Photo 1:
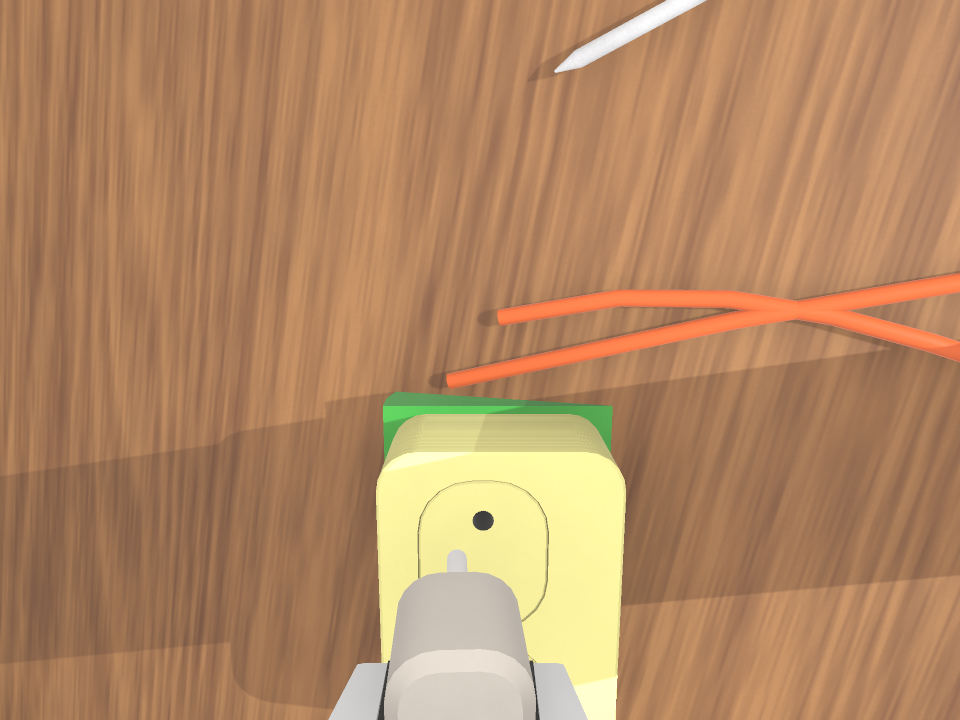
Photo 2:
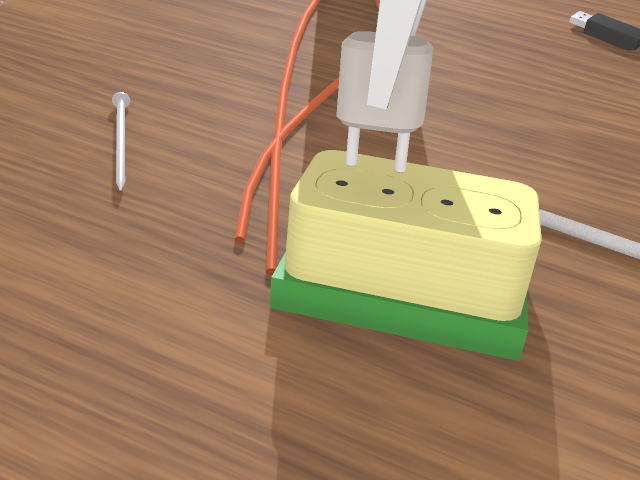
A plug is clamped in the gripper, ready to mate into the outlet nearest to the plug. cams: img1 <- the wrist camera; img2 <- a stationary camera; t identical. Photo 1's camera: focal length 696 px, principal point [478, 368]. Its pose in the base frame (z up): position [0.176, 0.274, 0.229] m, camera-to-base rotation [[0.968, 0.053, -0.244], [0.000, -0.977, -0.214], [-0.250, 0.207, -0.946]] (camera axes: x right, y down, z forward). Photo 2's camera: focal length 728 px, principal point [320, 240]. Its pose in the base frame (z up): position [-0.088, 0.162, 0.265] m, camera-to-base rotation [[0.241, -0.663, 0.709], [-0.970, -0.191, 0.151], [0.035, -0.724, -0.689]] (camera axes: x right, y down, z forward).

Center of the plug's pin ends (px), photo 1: [457, 596]
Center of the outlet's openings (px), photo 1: [483, 557]
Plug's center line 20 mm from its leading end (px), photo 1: [458, 646]
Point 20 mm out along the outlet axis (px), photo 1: [483, 601]
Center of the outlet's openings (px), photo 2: [364, 187]
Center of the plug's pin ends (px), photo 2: [375, 168]
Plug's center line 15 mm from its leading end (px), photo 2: [379, 130]
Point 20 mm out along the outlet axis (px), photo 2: [371, 141]
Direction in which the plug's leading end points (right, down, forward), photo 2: [-0.06, 0.89, 0.45]
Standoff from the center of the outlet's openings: 11.7 mm
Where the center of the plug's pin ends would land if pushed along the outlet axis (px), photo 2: [371, 195]
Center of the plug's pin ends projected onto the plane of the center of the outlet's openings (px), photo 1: [458, 571]

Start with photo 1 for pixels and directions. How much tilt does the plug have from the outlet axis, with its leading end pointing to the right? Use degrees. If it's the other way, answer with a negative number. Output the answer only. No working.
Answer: -2.4

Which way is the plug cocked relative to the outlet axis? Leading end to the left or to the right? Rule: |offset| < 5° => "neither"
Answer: neither

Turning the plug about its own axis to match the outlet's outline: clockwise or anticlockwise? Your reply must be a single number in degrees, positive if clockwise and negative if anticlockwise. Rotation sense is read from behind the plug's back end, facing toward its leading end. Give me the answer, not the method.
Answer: 0.0

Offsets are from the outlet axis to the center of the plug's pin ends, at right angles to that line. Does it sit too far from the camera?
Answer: Yes.

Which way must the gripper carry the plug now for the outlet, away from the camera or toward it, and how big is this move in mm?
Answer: Toward the camera, 3.8 mm.

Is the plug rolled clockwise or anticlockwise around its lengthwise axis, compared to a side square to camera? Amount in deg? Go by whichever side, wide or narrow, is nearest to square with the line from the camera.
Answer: 0.9° clockwise

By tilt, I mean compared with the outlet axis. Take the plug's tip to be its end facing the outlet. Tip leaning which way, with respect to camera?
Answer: Away from the camera.

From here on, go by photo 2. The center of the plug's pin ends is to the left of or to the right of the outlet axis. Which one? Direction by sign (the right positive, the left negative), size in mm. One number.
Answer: 3.0

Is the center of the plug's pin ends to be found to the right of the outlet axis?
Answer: Yes
